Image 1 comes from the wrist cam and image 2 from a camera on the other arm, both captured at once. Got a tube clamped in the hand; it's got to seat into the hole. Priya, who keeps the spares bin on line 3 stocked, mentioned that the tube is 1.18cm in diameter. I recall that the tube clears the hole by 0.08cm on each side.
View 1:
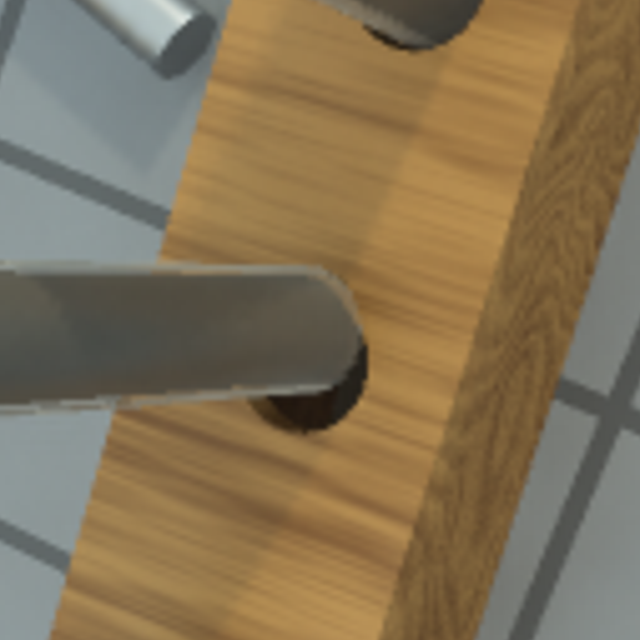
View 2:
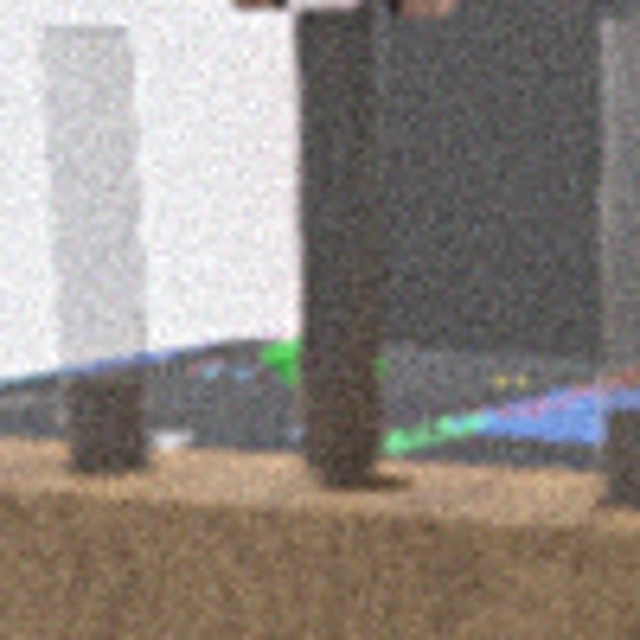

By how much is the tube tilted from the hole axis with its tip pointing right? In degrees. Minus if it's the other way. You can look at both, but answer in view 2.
-1
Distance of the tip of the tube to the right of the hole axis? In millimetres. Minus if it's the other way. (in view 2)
-3
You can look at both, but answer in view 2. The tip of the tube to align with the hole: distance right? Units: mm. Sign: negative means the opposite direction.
3
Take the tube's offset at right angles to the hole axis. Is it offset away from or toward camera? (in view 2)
Away
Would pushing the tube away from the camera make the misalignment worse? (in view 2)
Yes
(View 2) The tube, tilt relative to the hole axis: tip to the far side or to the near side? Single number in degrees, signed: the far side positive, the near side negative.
13
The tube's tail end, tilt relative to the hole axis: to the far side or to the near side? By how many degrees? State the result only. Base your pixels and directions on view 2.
near side, 13°
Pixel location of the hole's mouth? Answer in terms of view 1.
(301, 363)
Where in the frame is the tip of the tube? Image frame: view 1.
(314, 329)
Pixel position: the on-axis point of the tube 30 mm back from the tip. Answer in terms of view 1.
(95, 335)
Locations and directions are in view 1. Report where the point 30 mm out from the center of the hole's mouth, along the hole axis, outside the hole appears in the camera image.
(155, 366)
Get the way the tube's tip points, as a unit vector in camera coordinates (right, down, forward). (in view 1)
[0.54, -0.06, 0.84]
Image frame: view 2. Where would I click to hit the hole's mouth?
(365, 482)
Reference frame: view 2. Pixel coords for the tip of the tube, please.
(341, 468)
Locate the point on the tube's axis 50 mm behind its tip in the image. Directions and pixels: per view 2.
(338, 79)
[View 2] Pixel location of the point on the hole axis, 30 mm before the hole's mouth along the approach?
(361, 247)
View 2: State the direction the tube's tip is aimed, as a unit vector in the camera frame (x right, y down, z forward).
[-0.03, 0.87, 0.50]
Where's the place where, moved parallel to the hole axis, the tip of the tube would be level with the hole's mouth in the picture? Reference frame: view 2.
(342, 480)
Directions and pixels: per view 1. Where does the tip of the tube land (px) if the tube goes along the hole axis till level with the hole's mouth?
(320, 329)
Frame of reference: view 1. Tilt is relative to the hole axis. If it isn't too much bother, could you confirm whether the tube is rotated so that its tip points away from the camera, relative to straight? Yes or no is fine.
No
